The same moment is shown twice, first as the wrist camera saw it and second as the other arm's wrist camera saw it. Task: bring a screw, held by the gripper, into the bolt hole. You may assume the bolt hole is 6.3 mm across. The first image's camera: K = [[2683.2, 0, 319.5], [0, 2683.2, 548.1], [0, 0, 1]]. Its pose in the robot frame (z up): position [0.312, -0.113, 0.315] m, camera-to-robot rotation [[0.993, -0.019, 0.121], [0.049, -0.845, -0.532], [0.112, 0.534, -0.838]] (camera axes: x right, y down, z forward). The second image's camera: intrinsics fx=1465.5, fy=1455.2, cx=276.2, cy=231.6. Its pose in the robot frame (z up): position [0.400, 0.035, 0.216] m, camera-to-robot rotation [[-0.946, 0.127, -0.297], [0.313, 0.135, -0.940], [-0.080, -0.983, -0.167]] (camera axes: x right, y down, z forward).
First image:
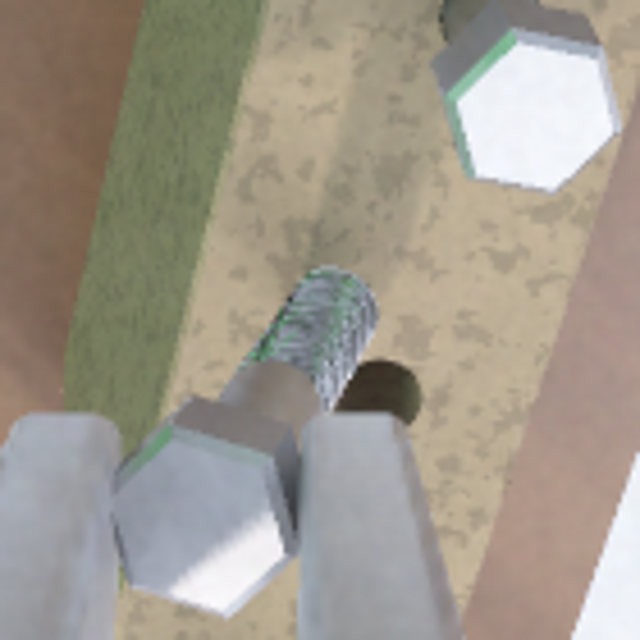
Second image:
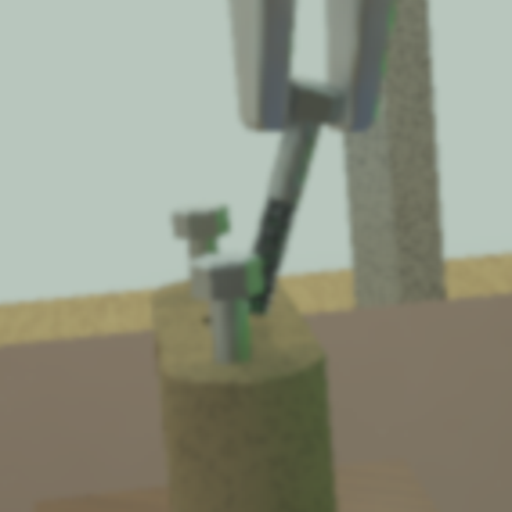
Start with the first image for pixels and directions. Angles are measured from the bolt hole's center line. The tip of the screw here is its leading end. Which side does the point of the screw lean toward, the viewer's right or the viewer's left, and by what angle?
The viewer's right, 13.8°
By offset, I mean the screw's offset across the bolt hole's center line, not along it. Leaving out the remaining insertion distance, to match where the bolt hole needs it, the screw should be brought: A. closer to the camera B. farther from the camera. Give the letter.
B
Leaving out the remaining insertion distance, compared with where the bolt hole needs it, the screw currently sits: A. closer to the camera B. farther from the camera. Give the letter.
A
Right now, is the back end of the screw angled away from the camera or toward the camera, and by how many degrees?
Toward the camera, 15.0 degrees
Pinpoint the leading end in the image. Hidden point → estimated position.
(334, 311)
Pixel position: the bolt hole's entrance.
(375, 400)
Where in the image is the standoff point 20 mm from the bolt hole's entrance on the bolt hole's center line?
(418, 562)
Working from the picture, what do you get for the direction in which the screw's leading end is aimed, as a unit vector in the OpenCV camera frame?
[0.18, -0.36, 0.92]
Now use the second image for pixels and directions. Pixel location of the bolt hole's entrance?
(218, 319)
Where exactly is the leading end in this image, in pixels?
(251, 310)
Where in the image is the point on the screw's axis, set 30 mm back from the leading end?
(299, 138)
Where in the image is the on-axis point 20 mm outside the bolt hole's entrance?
(208, 203)
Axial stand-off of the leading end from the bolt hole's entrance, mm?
2.6 mm
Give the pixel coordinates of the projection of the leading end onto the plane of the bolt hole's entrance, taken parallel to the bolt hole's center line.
(252, 325)
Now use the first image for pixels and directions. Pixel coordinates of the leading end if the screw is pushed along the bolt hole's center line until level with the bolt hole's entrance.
(330, 292)
